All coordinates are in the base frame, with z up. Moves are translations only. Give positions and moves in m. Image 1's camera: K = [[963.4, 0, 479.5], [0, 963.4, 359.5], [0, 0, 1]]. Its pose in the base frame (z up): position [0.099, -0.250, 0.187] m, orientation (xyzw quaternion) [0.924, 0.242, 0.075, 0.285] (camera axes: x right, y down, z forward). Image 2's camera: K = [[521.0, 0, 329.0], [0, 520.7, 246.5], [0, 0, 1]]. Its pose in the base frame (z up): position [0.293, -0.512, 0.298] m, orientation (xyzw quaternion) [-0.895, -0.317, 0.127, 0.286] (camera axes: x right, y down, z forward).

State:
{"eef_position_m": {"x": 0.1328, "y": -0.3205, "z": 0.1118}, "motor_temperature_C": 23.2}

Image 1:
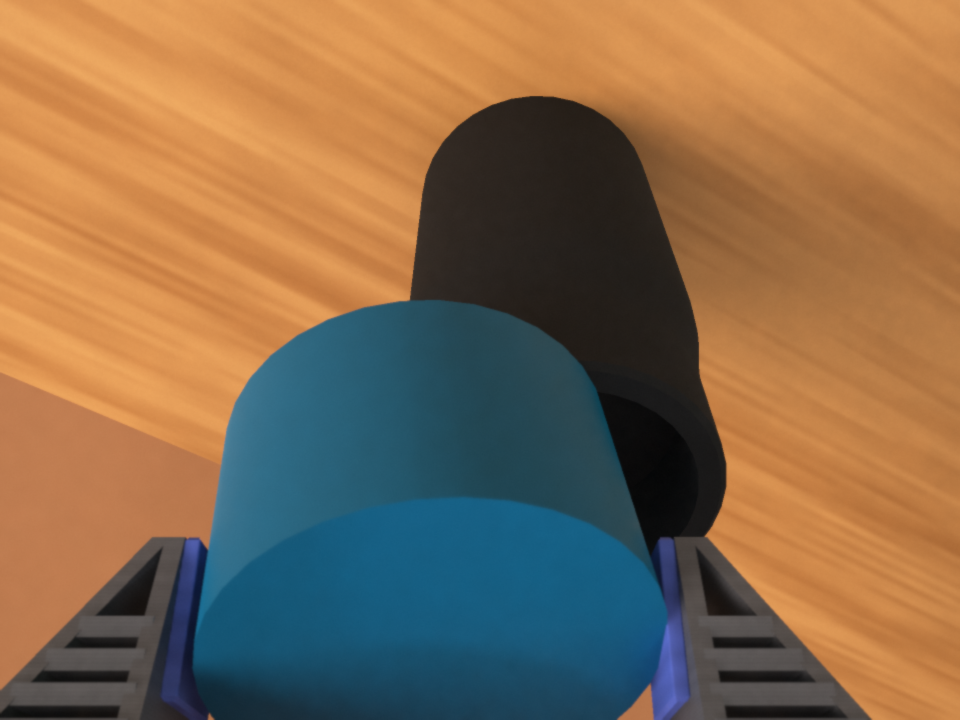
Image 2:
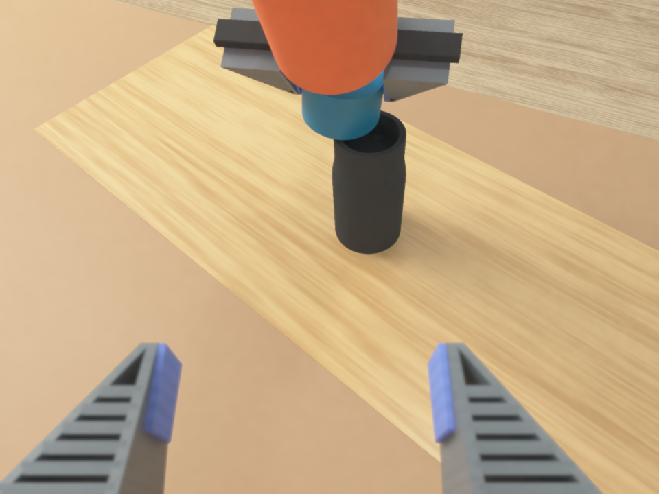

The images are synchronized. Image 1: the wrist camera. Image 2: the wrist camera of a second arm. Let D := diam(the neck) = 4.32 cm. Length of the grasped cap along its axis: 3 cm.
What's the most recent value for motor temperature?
23.2 C
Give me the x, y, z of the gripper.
{"x": 0.1328, "y": -0.3205, "z": 0.1118}
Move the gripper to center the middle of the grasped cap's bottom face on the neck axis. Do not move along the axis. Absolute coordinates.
{"x": 0.1548, "y": -0.3206, "z": 0.1118}
